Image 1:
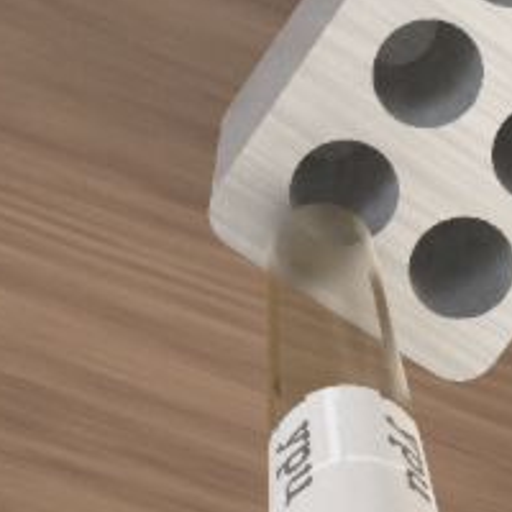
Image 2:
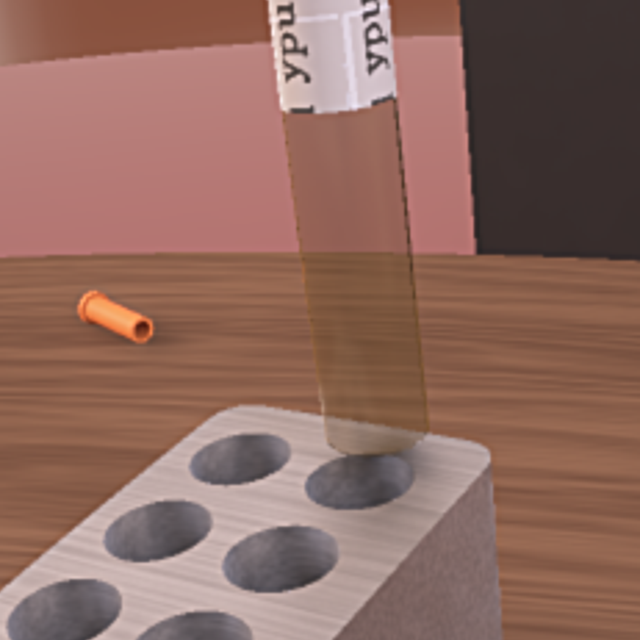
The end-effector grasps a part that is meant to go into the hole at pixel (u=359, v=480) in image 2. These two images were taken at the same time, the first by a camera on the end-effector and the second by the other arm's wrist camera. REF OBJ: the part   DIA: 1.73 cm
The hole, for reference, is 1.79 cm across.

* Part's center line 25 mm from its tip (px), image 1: [328, 324]
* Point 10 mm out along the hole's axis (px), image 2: [352, 426]
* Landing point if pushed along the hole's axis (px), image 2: [380, 451]
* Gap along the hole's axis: 2.8 mm

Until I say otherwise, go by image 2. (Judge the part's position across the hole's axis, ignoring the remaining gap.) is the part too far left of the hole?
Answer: no

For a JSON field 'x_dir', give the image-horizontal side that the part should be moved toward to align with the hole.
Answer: left

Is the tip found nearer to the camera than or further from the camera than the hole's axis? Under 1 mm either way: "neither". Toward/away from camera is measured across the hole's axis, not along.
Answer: Further

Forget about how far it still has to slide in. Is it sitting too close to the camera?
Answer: No

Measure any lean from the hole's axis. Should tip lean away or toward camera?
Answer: away

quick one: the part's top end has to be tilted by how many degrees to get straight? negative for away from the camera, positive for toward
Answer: +3°
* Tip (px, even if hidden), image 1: [319, 251]
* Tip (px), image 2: [378, 436]
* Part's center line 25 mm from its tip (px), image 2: [361, 295]
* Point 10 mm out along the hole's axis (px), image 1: [348, 212]
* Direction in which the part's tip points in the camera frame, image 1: [-0.06, -0.24, 0.97]
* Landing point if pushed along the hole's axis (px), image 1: [319, 245]
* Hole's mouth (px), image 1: [344, 192]
